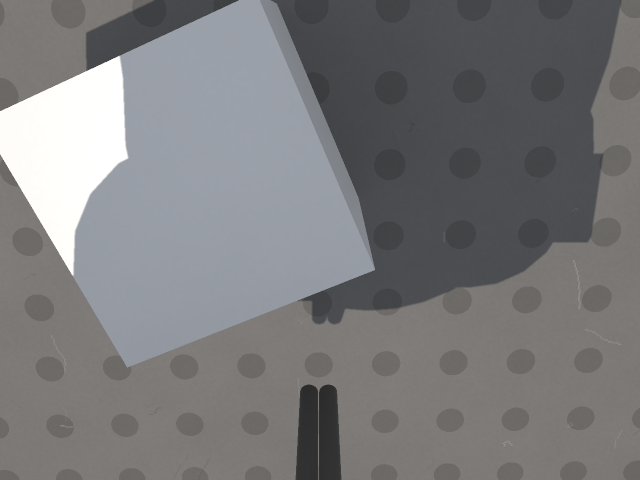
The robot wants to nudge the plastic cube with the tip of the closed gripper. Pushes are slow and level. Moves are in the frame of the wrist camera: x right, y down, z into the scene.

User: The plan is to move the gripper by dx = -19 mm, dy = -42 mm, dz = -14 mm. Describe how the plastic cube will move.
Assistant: It slides along with almost no turn.

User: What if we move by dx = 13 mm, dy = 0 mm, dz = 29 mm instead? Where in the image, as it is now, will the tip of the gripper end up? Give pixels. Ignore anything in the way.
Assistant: (375, 373)
